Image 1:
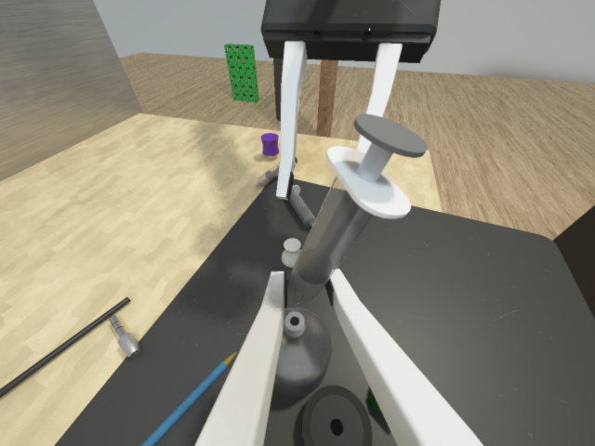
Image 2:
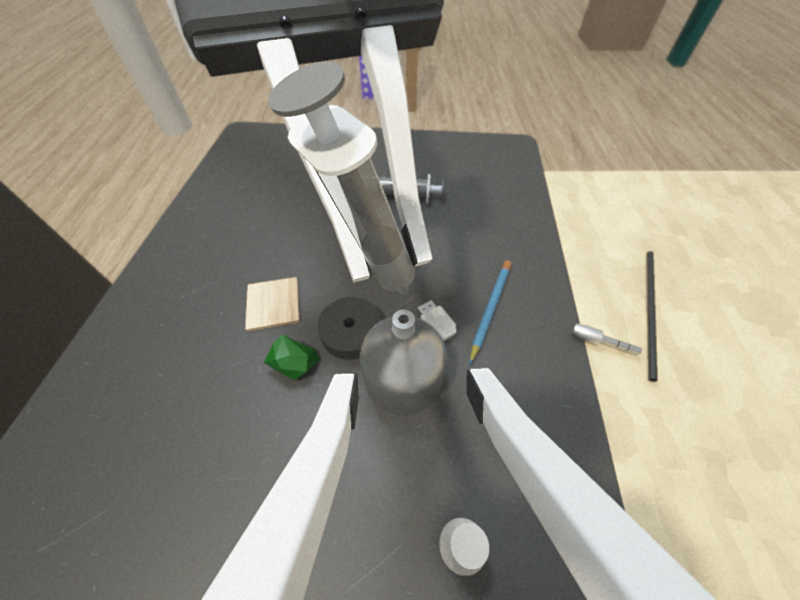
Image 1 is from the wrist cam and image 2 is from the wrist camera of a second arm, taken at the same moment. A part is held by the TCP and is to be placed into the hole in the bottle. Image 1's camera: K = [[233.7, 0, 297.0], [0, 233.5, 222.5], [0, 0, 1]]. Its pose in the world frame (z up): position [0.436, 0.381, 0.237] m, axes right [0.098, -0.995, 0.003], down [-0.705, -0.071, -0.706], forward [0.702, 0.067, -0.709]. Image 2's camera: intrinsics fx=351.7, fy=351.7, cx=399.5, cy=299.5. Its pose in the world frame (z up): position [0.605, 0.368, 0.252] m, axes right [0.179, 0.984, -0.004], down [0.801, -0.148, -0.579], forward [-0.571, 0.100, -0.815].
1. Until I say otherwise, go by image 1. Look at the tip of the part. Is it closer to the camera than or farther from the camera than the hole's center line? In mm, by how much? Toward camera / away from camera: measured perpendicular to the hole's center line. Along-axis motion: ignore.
farther, 0.1 mm

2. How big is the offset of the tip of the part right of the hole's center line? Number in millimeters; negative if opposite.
0.0

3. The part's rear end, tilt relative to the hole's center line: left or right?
right

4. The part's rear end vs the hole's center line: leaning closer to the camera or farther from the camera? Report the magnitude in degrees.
0°
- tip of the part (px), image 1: (294, 301)
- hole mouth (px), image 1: (294, 321)
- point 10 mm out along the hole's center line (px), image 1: (294, 314)
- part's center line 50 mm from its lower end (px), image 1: (324, 249)
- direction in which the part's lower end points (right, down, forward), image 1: [-0.27, 0.68, 0.68]
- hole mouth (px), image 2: (403, 319)
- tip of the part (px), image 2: (403, 290)
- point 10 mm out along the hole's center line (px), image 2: (403, 309)
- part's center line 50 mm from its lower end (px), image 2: (371, 223)
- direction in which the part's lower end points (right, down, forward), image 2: [0.26, 0.49, 0.83]
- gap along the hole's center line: 27.6 mm
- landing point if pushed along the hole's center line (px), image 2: (403, 319)
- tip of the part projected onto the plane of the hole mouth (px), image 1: (294, 320)
